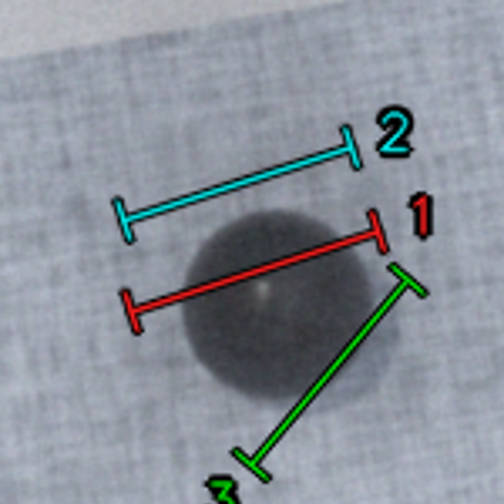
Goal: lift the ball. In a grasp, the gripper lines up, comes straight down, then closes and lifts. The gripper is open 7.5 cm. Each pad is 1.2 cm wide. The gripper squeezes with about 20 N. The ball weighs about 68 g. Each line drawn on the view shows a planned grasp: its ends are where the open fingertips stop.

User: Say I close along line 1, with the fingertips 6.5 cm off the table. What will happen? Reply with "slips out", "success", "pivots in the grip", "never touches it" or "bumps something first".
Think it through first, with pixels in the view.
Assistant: Open fingertips: [131, 312] and [378, 231]
Way in: clear.
Between the pads: nothing. They close 0.5 cm short of it.
Answer: never touches it
